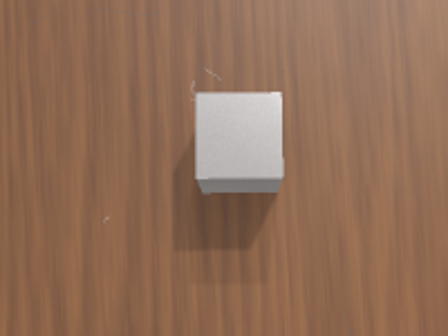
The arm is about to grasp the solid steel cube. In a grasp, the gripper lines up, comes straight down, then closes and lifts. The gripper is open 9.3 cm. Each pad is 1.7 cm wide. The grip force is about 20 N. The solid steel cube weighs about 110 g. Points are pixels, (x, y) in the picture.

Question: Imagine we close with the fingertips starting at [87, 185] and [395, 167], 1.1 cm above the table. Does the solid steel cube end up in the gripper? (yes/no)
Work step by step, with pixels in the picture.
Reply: Way in: clear.
The fingers overlap it by 1.4 cm from their tips.
Width at the pads: 2.4 cm
Once gripped, the pads press on it head-on.
Weight: about 110 g
Center of mass: [239, 145], 0.8 cm horizontally from the middle of where it's gripped
The pads can hold that.
Answer: yes
